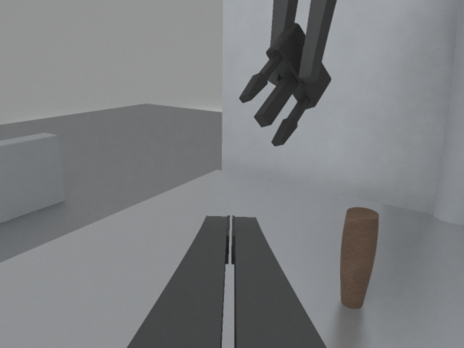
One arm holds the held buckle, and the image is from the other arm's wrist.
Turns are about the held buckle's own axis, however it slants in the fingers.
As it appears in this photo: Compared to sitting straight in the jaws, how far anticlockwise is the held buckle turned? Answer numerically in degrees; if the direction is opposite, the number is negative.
+13.2
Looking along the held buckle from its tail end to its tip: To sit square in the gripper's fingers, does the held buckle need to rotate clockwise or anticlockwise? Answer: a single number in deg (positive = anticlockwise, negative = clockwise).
+13.2
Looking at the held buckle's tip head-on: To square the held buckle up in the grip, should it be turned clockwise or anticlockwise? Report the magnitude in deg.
clockwise, 13.2°
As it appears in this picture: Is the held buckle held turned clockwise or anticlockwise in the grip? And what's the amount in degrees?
anticlockwise, 13.2°
